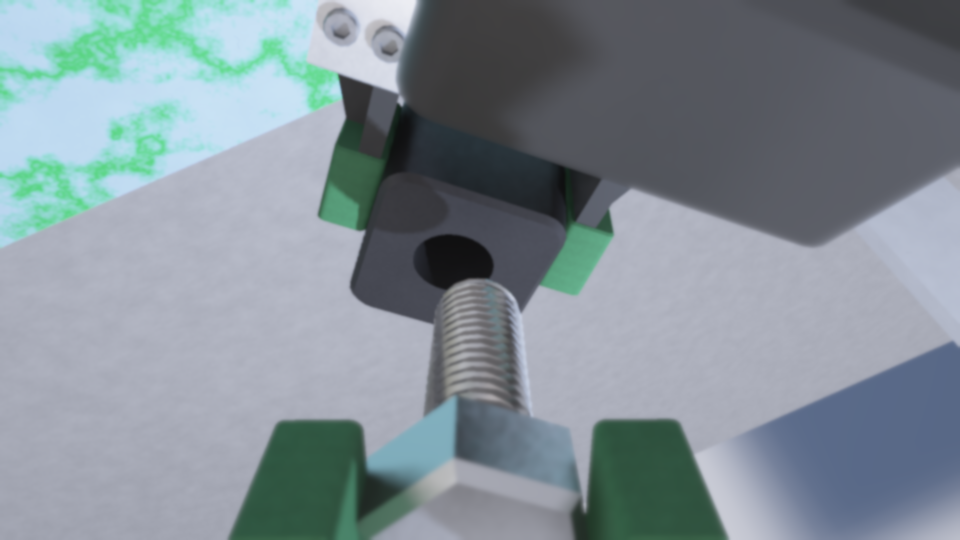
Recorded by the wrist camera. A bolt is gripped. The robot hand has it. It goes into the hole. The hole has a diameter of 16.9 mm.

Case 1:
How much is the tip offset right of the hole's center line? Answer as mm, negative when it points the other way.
6.0

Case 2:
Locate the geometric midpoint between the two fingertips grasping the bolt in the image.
[478, 501]

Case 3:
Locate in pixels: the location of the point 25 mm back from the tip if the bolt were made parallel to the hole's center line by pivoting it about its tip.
[464, 434]

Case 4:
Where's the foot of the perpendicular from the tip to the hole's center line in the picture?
[443, 327]

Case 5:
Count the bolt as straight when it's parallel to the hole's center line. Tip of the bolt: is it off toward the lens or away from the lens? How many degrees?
Away from the lens, 20.9°

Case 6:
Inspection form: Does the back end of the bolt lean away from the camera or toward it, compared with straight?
The back end leans 20.9° toward the camera.

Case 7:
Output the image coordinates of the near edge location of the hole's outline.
[456, 234]

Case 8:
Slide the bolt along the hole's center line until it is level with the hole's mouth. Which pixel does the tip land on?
[484, 250]

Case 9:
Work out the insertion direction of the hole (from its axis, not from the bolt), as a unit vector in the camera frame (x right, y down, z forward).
[0.08, -0.72, 0.69]

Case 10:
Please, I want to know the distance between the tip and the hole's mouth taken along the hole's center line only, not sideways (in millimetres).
17.0

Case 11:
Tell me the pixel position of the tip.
[477, 314]

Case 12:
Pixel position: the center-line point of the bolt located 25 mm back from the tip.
[477, 395]

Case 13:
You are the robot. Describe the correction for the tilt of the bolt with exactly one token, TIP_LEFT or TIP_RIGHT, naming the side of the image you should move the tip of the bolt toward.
TIP_RIGHT

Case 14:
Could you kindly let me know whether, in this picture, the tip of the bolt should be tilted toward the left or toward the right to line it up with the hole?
The tip should be tilted toward the right.

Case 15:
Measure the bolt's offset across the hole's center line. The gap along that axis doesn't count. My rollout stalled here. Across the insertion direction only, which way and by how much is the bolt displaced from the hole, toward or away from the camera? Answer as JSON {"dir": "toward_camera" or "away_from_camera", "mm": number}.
{"dir": "toward_camera", "mm": 5.0}

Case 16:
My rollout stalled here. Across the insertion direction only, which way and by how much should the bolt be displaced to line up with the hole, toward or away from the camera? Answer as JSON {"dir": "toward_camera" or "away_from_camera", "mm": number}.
{"dir": "away_from_camera", "mm": 5.0}

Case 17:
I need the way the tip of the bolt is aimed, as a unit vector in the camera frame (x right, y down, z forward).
[0.00, -0.43, 0.90]

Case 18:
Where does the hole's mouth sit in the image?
[453, 263]

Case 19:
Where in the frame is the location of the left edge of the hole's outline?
[412, 258]

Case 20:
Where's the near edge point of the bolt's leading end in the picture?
[482, 280]

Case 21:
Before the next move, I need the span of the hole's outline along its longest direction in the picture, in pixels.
81

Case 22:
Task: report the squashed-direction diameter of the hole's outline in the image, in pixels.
56
